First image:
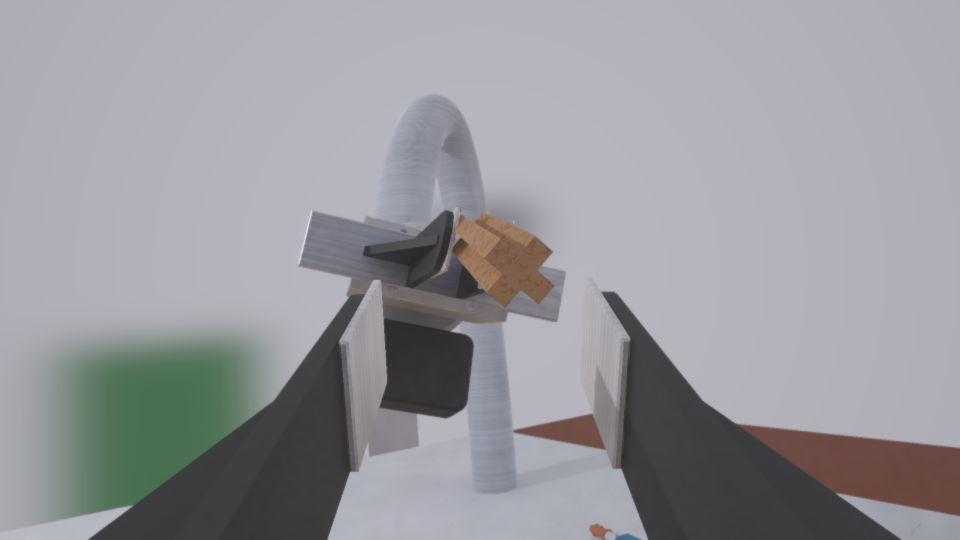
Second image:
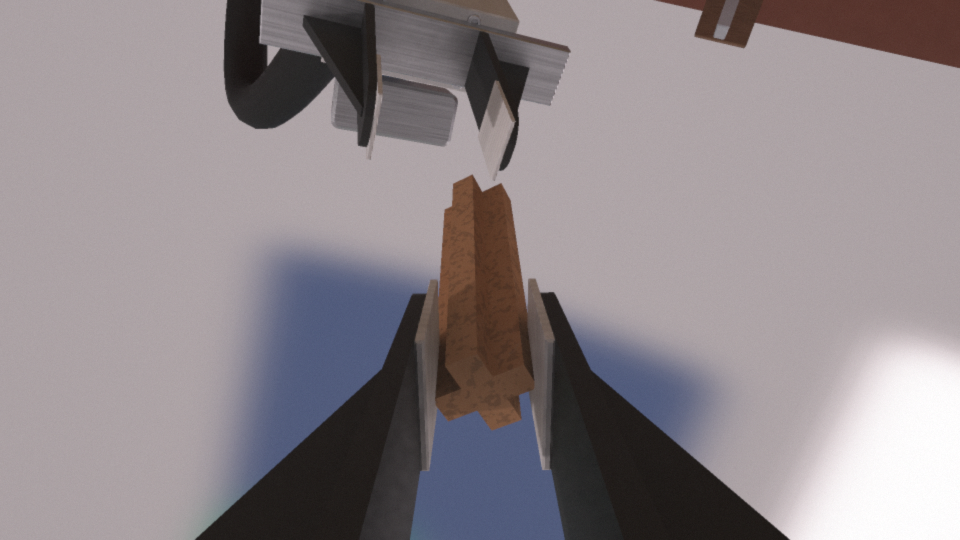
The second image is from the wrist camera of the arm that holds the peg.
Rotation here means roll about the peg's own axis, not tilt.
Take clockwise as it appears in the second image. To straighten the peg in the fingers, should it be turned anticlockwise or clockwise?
clockwise
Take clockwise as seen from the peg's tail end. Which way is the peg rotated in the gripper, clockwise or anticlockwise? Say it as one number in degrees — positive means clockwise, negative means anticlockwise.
-26.3
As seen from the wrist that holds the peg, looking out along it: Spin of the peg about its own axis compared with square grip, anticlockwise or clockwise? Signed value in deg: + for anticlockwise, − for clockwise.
26.3
